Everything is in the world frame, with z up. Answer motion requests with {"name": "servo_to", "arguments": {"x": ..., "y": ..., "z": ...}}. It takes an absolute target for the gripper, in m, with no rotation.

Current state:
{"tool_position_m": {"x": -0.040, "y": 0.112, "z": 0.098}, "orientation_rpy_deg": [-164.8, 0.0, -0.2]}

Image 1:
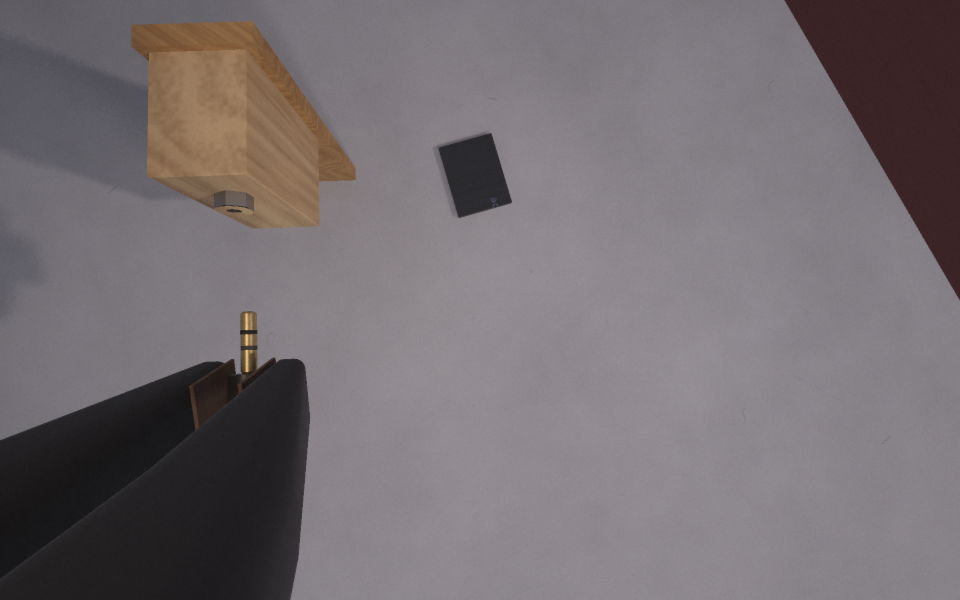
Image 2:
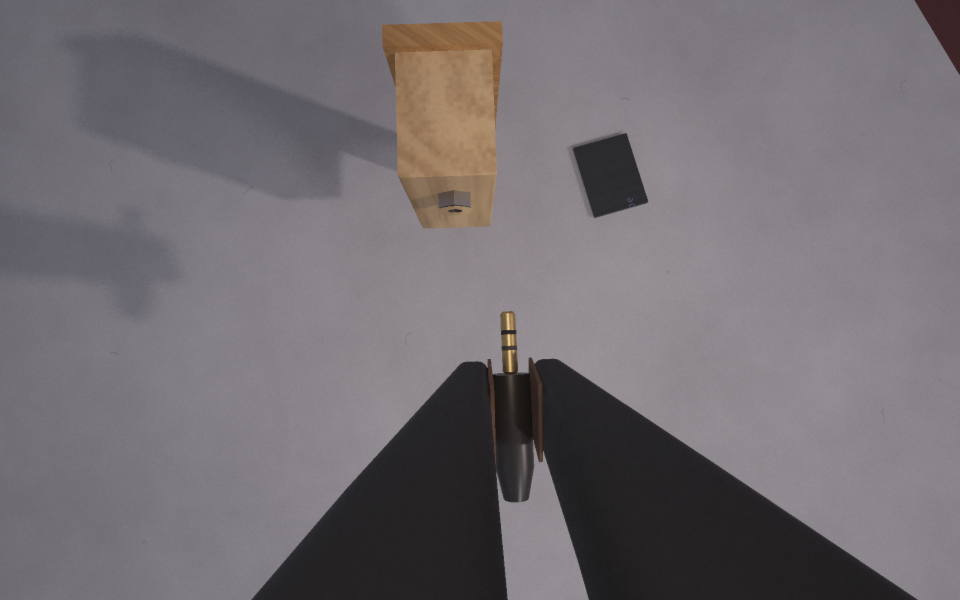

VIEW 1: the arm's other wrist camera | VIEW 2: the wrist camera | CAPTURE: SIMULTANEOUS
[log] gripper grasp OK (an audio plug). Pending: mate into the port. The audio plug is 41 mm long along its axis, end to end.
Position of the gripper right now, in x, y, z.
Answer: {"x": -0.040, "y": 0.112, "z": 0.098}

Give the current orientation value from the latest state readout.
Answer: [-164.8, 0.0, -0.2]
